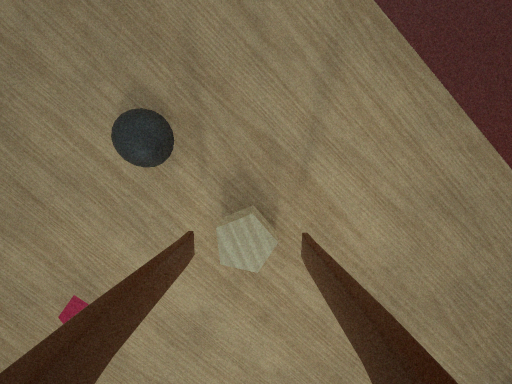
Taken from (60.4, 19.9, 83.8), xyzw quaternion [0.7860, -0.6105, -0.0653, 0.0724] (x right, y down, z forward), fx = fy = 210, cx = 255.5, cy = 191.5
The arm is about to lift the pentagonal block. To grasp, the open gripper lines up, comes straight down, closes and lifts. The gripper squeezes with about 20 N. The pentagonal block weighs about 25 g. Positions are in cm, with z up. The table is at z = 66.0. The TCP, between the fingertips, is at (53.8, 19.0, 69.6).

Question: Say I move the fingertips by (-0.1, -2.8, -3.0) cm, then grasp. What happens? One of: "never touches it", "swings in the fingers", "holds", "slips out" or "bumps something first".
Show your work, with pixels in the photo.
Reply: Open fingertips: (235, 236) and (324, 238)
Their height above the table: 0.7 cm
Way in: a finger hits the pentagonal block at (228, 257).
Answer: bumps something first
